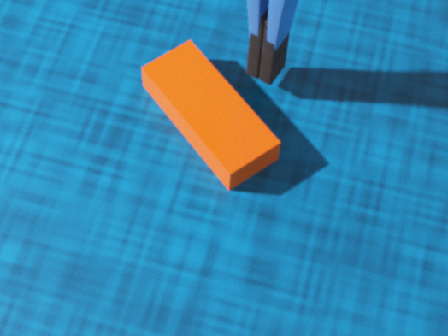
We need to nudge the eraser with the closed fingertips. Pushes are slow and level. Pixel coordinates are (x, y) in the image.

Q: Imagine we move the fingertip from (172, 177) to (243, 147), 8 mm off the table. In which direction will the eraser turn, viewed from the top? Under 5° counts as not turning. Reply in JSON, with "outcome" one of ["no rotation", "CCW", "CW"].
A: {"outcome": "CCW"}
